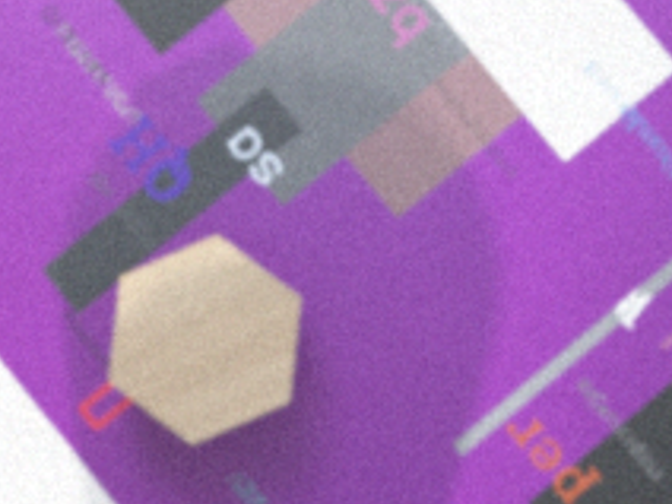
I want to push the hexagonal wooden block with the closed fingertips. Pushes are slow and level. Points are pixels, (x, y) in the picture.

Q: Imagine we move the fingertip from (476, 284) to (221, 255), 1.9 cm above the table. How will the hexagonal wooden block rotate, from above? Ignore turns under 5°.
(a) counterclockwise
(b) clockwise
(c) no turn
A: a
